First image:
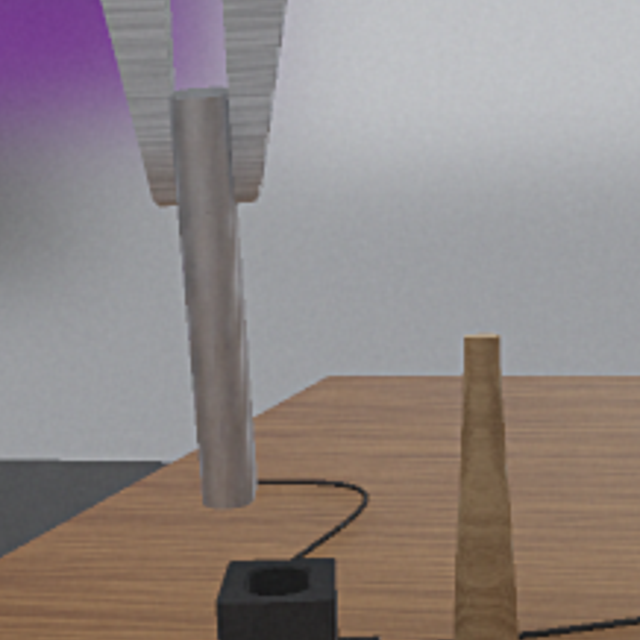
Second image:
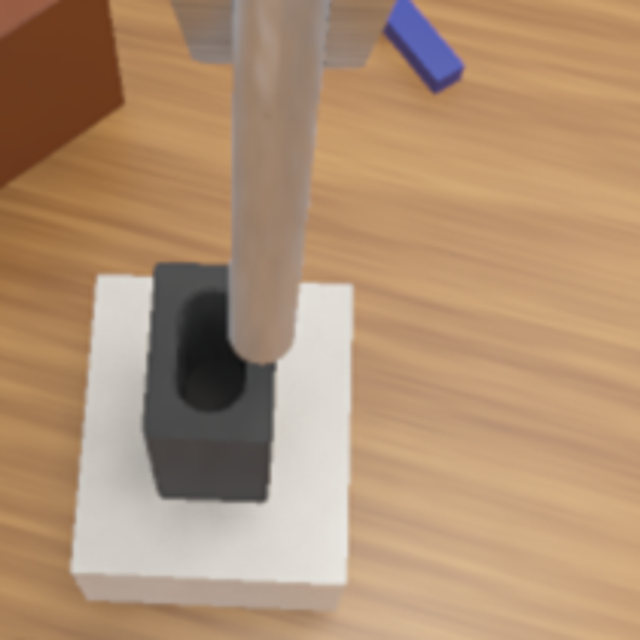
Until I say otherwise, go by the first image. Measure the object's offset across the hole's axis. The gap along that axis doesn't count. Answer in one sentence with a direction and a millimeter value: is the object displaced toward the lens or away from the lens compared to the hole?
It is displaced 1.0 mm away from the lens.
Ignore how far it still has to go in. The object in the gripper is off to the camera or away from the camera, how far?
Away from the camera, 1.0 mm.
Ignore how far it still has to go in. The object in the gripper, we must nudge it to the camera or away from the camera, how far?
To the camera, 1.0 mm.
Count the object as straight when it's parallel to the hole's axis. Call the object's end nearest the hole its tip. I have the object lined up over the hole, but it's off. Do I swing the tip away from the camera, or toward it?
Toward the camera.
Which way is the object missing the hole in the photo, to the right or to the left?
It's missing it to the left.
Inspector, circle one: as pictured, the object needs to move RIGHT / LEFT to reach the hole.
Right
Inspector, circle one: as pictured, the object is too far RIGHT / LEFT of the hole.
Left
